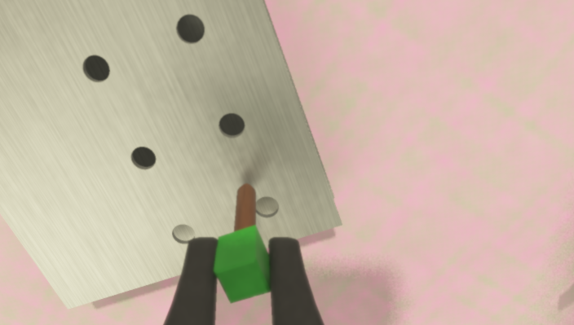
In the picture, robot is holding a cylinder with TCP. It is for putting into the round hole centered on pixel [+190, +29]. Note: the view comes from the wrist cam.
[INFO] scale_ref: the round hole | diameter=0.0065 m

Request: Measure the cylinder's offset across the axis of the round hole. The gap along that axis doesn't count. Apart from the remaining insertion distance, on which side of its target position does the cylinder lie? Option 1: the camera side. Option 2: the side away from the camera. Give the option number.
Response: 2
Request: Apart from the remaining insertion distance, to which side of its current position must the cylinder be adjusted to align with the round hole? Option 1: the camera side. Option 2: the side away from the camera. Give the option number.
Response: 1
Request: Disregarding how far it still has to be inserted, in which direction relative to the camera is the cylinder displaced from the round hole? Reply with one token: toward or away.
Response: away
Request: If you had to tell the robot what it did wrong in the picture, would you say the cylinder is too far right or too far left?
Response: I'd say it's too far right.
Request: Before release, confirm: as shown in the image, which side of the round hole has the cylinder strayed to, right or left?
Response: Right
